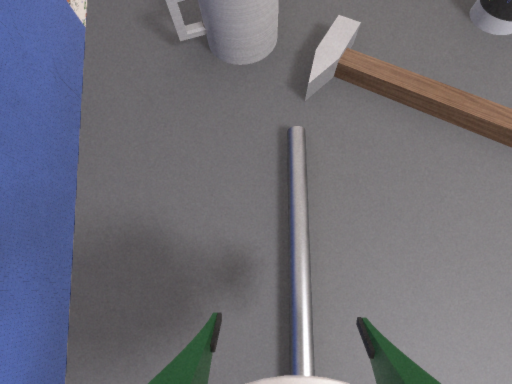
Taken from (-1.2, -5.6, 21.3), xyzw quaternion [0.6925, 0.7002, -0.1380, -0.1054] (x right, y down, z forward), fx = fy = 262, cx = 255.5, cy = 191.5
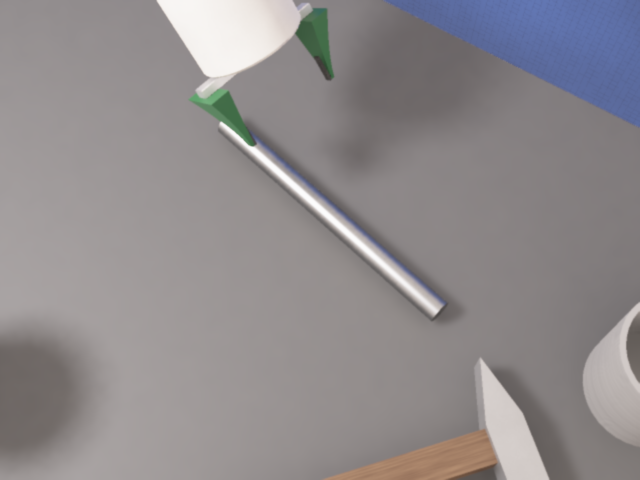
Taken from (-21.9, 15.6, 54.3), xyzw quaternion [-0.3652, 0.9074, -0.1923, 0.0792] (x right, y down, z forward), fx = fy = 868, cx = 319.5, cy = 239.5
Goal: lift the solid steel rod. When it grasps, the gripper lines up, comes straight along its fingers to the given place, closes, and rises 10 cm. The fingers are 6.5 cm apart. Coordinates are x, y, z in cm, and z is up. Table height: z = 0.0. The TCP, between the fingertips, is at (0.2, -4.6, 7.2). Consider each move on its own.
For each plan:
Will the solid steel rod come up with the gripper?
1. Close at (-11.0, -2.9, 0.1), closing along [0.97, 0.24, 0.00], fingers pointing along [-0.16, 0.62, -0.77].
No.
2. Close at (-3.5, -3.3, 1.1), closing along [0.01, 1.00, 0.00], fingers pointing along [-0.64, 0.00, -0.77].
Yes.
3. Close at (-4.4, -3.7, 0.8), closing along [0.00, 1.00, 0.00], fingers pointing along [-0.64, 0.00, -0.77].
Yes.
